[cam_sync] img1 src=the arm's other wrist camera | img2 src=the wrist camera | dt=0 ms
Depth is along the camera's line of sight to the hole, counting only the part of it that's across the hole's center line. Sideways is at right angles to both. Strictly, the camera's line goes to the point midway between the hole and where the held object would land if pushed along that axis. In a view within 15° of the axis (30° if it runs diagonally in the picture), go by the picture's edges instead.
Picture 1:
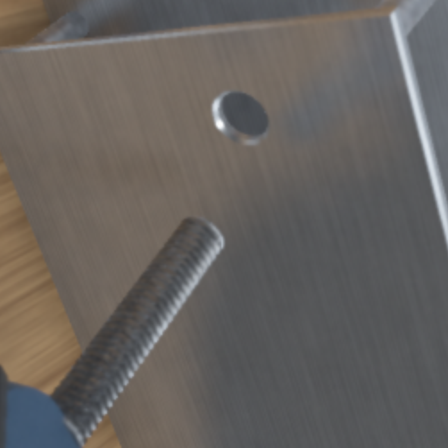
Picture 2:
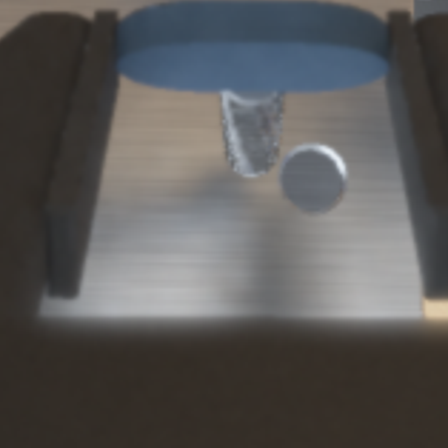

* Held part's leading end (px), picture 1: [203, 233]
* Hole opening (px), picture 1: [240, 118]
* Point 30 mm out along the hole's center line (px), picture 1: [114, 251]
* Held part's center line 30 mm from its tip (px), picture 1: [67, 419]
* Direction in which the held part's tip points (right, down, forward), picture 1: [0.58, -0.57, 0.59]
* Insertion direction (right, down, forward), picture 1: [0.60, -0.47, 0.65]
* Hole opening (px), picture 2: [312, 179]
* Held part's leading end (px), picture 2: [252, 149]
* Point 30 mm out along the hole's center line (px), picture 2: [359, 129]
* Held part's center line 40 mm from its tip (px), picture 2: [252, 44]
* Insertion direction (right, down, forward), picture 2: [-0.11, 0.37, 0.92]
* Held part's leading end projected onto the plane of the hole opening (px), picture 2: [238, 170]
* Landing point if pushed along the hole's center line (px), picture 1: [253, 175]
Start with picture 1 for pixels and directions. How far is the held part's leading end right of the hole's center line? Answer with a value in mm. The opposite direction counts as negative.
6.1
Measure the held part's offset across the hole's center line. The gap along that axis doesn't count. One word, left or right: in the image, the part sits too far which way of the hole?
right
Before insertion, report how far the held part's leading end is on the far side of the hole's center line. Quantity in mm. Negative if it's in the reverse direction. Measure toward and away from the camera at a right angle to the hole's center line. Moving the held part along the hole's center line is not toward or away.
6.0
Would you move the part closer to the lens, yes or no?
Yes
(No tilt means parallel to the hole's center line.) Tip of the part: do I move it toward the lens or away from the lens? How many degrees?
Away from the lens, 6°
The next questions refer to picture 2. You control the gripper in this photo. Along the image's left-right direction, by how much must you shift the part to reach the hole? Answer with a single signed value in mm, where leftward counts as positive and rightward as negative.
-8.5 mm
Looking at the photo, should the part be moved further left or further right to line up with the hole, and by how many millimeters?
Further right, 8.5 mm
